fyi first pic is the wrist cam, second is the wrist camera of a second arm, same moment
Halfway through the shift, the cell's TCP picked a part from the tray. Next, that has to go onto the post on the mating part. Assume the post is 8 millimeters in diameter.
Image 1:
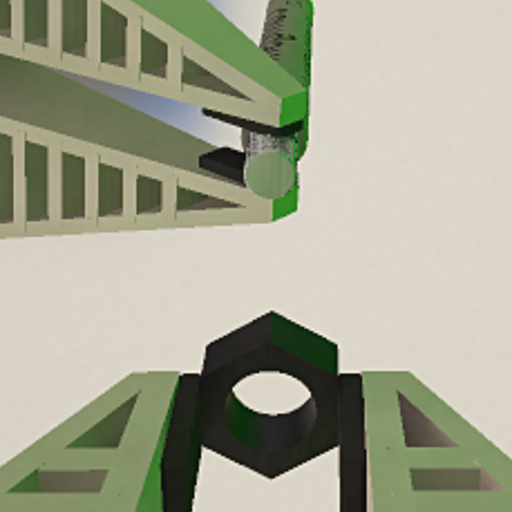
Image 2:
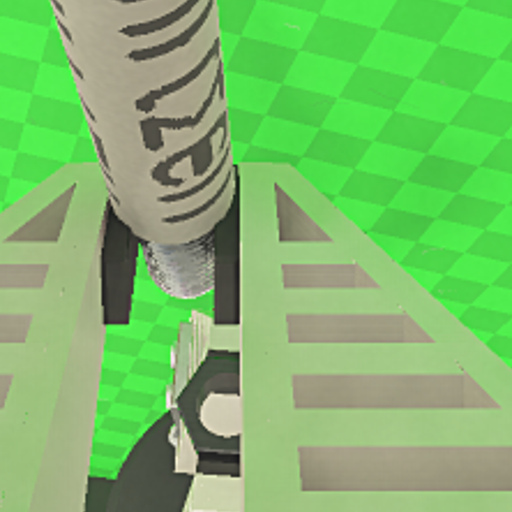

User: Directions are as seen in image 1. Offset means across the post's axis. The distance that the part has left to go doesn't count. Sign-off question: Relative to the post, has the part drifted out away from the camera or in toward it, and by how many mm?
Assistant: In toward the camera, 1.1 mm

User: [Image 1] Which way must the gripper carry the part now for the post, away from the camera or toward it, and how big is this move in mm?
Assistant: Away from the camera, 1.1 mm.
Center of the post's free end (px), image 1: [269, 175]
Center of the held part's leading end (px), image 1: [273, 376]
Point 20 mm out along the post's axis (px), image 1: [263, 227]
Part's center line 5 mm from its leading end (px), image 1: [271, 402]
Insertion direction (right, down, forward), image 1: [-0.02, -0.35, 0.94]
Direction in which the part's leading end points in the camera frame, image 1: [-0.02, -0.35, 0.94]
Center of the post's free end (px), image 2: [187, 260]
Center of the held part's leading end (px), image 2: [227, 403]
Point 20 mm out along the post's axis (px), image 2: [200, 327]
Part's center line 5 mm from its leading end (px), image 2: [229, 413]
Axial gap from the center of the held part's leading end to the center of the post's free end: 61.0 mm
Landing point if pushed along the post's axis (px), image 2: [198, 233]
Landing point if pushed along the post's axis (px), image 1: [289, 170]
